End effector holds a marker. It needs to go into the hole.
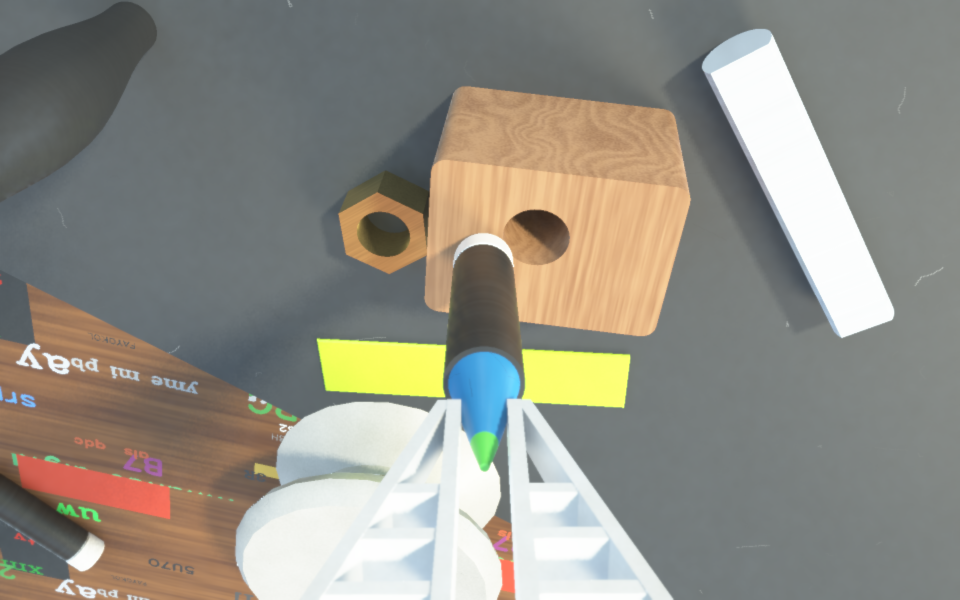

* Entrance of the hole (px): (536,237)
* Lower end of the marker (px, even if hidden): (483,260)
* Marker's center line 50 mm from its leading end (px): (483,338)
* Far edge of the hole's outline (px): (532,264)
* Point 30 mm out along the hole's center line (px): (530,310)
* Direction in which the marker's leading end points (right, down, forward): [0.00, -0.37, 0.93]
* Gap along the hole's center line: 0.2 cm
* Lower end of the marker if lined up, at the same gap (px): (535,242)
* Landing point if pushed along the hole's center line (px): (483,255)
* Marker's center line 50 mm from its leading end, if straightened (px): (461,394)

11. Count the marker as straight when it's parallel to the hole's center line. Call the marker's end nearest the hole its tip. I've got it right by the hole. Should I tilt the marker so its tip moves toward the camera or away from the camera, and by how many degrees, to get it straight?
Tip toward the camera, 16.8°

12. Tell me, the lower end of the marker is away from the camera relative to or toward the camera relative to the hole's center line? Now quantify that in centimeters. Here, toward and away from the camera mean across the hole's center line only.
Away, 0.7 cm

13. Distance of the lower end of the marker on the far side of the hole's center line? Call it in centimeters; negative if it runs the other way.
0.7

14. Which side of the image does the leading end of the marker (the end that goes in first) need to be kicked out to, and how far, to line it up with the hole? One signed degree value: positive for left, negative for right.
-3.9°

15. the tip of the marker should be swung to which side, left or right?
right
